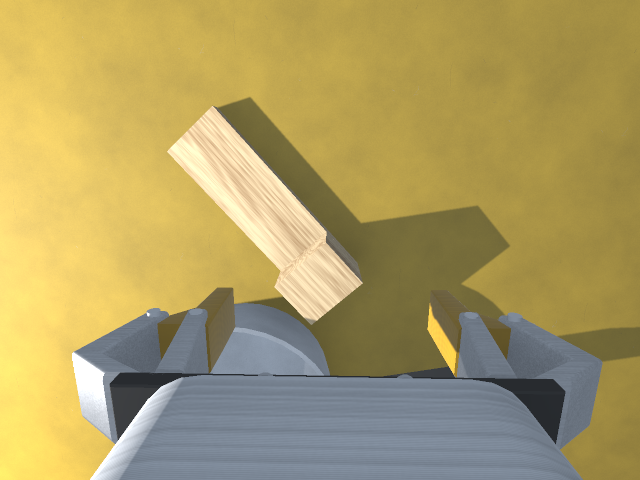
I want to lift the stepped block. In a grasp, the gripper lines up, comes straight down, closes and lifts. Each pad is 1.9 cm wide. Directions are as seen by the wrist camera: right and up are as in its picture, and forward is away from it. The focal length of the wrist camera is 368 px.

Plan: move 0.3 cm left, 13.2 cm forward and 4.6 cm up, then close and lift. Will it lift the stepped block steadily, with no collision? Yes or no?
No
